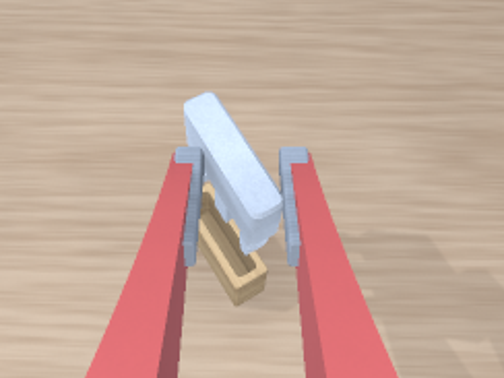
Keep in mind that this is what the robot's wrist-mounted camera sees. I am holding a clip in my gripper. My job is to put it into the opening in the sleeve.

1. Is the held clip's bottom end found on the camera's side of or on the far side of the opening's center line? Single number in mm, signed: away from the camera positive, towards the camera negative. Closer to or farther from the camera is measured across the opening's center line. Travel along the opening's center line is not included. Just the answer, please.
-4.1
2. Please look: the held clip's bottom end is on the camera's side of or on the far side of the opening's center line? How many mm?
Camera's side, 4.1 mm
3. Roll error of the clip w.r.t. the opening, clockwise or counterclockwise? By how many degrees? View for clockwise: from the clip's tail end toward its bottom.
Clockwise, 1°
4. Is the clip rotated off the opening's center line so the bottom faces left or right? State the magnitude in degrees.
Left, 1°
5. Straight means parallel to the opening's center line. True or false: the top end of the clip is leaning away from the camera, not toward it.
False
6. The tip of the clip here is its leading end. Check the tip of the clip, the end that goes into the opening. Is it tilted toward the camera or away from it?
Away from it
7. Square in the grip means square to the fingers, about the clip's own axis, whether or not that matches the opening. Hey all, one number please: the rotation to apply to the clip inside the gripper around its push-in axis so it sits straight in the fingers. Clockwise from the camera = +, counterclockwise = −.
30°
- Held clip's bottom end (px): (229, 209)
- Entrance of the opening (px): (222, 232)
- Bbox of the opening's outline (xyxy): [188, 190, 258, 278]
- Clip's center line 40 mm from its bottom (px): (232, 153)
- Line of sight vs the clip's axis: 22°
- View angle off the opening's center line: 23°
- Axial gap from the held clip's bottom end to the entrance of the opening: 29.1 mm
